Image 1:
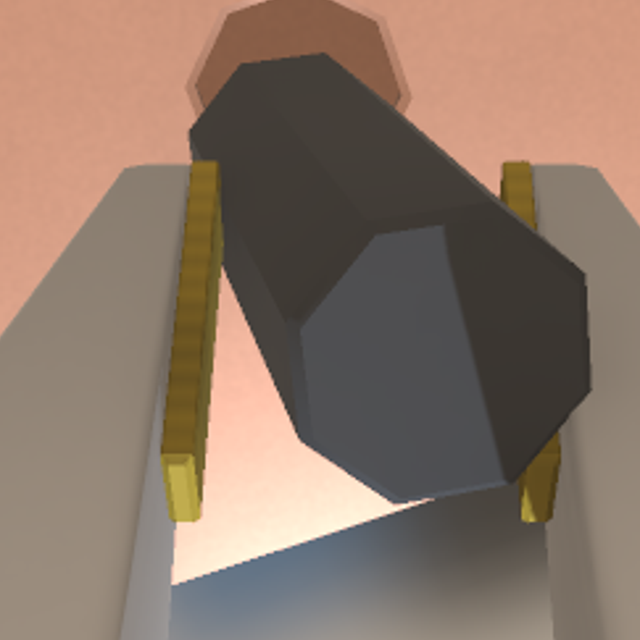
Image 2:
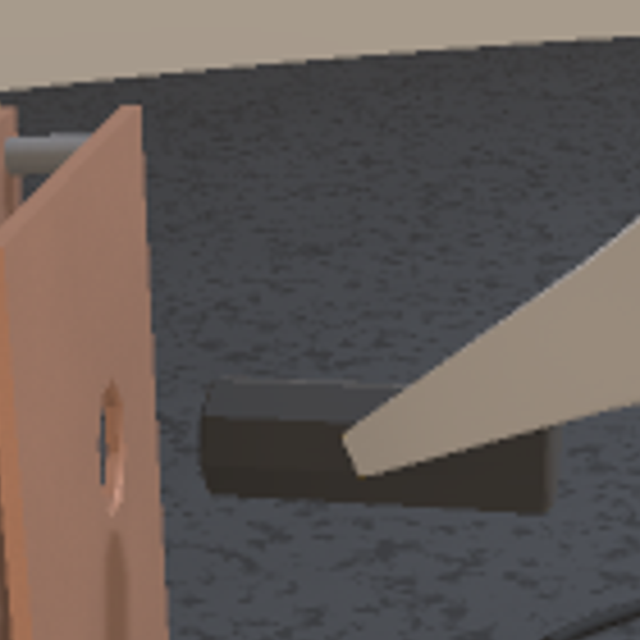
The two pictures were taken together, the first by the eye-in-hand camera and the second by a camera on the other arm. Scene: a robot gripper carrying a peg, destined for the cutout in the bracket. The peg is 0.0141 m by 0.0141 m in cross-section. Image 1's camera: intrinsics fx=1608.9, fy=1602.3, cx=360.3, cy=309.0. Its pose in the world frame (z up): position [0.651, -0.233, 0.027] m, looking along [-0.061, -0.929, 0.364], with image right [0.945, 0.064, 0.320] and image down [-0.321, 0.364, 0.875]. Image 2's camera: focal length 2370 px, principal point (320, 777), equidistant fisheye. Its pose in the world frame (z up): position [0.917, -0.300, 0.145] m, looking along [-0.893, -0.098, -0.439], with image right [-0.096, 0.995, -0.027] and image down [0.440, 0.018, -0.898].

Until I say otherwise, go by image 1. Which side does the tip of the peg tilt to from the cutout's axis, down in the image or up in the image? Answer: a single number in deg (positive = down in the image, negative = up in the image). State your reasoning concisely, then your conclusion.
Tip at (292, 156)
30 mm back along its center line: (389, 285)
If it were straight, that would be at (306, 313)
The difference has a component of 24.4 px up in the image
At about 17.79 px/mm, that's 24.4 / 17.79 = 1.4 mm
Its tail end leans asin(1.4 / 30) = 3° that way, so its tip points down in the image
=> 3
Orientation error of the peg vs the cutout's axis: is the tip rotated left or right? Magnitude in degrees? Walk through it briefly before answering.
Tip at (292, 156)
30 mm back along its center line: (389, 285)
If it were straight, that would be at (306, 313)
The difference has a component of 82.7 px right
At about 19.11 px/mm, that's 82.7 / 19.11 = 4.3 mm
Its tail end leans asin(4.3 / 30) = 8° that way, so its tip points left
=> 8° left
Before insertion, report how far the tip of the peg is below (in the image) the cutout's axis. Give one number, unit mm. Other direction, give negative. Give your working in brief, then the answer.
Tip at (292, 156), cutout at (299, 92)
Gap along the axis ≈ 12.6 mm
Pushed straight in, it lands at (288, 111)
Its miss has a component of 18.9 px down in the image
Scale that way ≈ 12.71 px/mm
Offset = 18.9 / 12.71 = 1.5 mm
=> 1.5
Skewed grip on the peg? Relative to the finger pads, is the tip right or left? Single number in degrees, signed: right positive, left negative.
-12
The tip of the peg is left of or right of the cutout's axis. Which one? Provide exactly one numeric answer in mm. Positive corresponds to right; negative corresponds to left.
-0.8
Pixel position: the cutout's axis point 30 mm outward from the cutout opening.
(313, 212)
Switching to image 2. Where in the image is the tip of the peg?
(215, 435)
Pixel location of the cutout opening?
(112, 448)
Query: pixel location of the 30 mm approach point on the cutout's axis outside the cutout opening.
(356, 448)
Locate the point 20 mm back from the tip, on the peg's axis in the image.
(374, 443)
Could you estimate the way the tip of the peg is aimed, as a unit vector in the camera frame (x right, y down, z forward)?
[-0.97, -0.08, 0.23]
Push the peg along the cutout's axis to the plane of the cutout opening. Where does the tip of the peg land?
(113, 436)
